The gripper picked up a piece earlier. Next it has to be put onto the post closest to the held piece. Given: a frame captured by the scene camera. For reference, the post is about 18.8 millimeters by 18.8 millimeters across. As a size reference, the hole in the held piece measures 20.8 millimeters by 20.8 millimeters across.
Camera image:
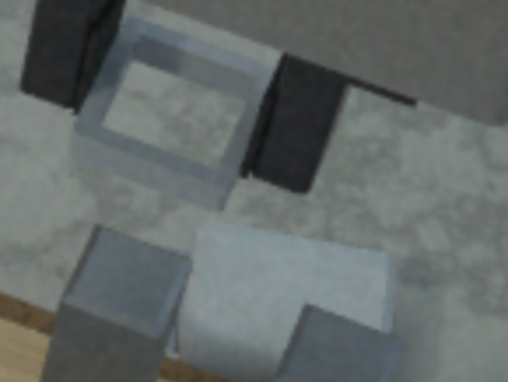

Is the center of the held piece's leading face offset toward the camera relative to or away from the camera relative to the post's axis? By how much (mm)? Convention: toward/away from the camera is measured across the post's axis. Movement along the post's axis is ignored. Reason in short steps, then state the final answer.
Lower end at (170, 126), post at (128, 275)
Gap along the axis ≈ 42.5 mm
Pushed straight on, it lands at (129, 271)
Its miss has a component of 4.2 px away from the camera
Scale that way ≈ 4.57 px/mm
Offset = 4.2 / 4.57 = 0.9 mm
Final answer: away, 0.9 mm
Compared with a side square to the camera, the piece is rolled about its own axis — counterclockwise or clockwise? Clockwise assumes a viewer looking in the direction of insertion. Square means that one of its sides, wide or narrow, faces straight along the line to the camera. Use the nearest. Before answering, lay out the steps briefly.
Across its lower end, its midline runs from (93, 97) to (248, 155)
Square to the camera, that would run from (90, 105) to (251, 147)
So it's rolled about 7° clockwise
Final answer: clockwise
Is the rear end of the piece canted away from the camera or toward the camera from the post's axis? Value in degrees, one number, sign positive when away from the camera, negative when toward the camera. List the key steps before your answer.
Lower end at (170, 126)
10 mm back along its center line: (180, 88)
If it were straight, that would be at (180, 88)
The difference has a component of 0.0 px toward the camera
At about 4.79 px/mm, that's 0.0 / 4.79 = 0.0 mm
Its rear end leans asin(0.0 / 10) = 0° that way
Final answer: 0
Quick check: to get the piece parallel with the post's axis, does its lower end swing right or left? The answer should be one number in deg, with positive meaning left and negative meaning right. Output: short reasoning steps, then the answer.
Lower end at (170, 126)
10 mm back along its center line: (180, 88)
If it were straight, that would be at (180, 88)
The difference has a component of 0.0 px left
At about 6.18 px/mm, that's 0.0 / 6.18 = 0.0 mm
Its rear end leans asin(0.0 / 10) = 0° that way
Final answer: 0
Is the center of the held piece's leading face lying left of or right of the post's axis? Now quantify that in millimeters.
right, 0.1 mm
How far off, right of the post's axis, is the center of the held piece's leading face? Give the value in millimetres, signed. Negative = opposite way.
0.1
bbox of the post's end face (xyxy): [72, 228, 184, 324]
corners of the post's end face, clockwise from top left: (102, 228), (184, 258), (154, 324), (72, 292)
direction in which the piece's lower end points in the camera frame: [-0.03, 0.52, 0.86]
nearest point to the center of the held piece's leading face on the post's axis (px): (168, 130)
